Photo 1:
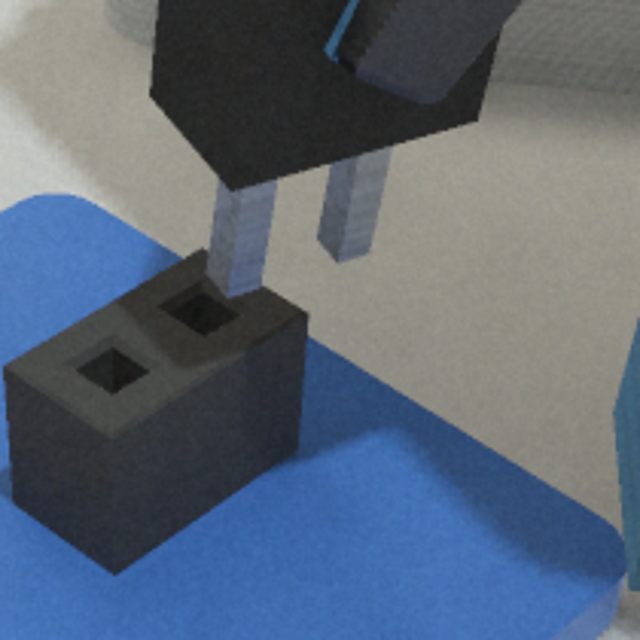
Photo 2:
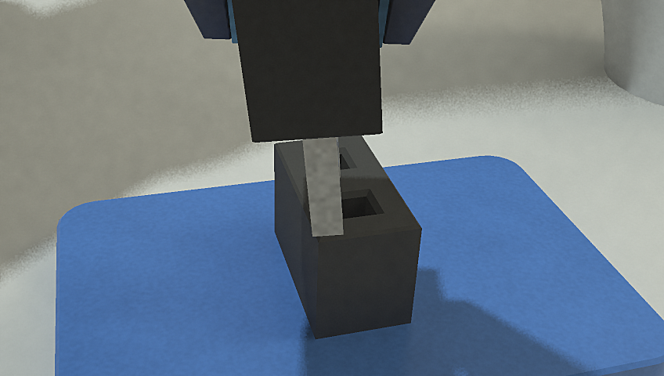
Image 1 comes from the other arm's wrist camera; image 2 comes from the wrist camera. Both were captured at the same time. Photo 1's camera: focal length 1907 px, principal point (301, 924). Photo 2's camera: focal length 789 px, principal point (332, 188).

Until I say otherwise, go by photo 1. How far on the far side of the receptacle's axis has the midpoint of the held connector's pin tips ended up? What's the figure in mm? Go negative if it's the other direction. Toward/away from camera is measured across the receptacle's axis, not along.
+5

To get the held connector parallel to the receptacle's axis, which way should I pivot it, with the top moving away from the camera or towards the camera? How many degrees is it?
away, 4°

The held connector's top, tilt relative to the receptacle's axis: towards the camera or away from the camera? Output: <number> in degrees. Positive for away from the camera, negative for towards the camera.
-4

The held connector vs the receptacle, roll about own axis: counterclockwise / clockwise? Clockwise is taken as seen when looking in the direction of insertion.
clockwise

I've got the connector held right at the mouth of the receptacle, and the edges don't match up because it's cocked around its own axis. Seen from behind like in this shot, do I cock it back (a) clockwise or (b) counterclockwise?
b

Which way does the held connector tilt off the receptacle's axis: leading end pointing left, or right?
left

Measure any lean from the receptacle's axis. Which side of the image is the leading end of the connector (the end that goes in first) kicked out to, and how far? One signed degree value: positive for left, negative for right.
5°
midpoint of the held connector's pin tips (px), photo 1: (288, 263)
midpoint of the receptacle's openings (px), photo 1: (159, 335)
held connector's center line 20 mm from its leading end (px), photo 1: (323, 66)
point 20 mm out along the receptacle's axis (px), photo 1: (160, 135)
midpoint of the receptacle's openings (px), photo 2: (342, 180)
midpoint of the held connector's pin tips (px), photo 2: (327, 196)
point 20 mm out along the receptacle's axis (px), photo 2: (349, 46)
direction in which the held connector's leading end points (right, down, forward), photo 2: [0.07, 0.82, 0.56]
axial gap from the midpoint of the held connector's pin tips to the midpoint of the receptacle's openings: 5 mm
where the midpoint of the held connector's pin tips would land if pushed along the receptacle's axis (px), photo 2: (325, 230)
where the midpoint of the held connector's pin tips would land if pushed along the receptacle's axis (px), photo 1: (285, 310)

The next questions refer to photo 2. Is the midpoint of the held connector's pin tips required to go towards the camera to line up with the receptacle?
no

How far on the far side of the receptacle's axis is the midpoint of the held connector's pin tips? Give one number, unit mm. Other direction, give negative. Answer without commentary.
-12
